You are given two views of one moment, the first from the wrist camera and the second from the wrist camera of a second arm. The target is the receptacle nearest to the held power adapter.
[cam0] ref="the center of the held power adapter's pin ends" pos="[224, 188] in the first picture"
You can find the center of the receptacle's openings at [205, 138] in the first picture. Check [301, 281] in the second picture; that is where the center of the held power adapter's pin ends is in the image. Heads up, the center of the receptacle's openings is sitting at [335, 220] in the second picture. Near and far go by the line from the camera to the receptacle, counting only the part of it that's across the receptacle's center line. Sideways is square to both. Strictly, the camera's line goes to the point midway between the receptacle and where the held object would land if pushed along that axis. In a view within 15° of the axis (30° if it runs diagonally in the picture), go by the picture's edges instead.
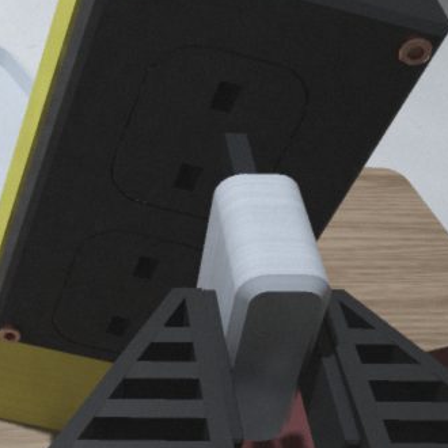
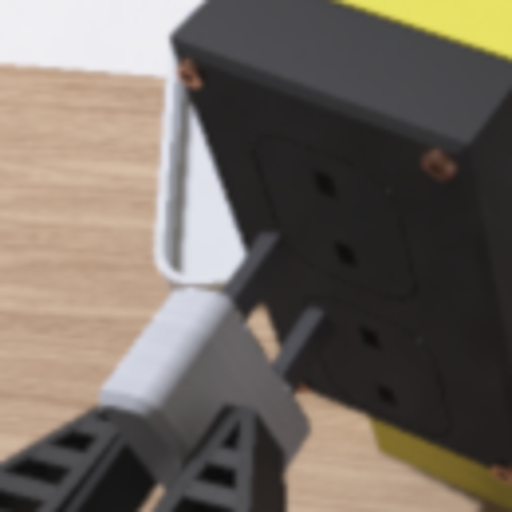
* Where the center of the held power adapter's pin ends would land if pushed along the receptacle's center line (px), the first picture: [217, 141]
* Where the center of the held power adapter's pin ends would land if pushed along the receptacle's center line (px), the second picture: [346, 224]
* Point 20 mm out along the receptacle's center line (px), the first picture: [213, 200]
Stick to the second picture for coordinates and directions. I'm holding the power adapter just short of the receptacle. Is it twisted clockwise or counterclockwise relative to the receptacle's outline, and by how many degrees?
Counterclockwise, 13.4 degrees.
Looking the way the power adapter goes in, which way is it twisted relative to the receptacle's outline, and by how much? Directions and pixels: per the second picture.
Counterclockwise, 13.4°
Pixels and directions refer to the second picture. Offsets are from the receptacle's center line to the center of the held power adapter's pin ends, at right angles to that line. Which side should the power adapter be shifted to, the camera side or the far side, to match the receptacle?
The far side, 1 mm.
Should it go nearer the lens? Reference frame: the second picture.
No
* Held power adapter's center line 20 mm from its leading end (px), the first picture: [240, 261]
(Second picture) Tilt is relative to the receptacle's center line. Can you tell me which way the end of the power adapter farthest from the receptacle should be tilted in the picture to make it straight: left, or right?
Left
